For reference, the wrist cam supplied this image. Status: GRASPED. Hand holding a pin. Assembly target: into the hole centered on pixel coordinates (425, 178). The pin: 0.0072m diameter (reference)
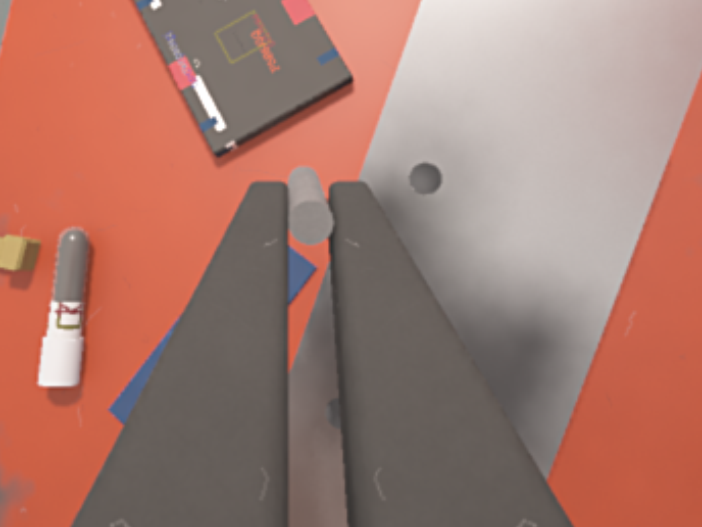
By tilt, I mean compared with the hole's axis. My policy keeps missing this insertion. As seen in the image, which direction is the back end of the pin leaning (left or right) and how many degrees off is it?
Right, 12 degrees
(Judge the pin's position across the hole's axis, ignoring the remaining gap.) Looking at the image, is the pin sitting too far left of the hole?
Yes
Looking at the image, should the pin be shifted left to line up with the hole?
No
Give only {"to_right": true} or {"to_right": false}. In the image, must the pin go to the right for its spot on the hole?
{"to_right": true}
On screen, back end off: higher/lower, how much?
Lower, 8°
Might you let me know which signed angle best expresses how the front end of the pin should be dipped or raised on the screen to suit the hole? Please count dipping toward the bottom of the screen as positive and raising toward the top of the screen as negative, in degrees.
+8°
